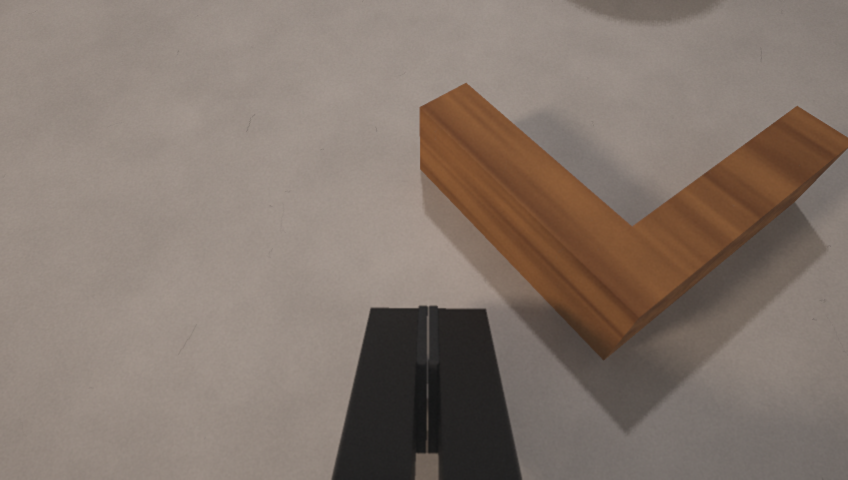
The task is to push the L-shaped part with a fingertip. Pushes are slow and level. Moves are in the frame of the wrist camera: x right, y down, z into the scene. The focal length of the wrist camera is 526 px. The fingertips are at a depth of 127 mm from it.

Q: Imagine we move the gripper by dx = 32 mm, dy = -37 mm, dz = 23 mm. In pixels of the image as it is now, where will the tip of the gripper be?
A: (537, 202)

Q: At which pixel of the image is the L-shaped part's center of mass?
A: (619, 212)

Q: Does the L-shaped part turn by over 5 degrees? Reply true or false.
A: true
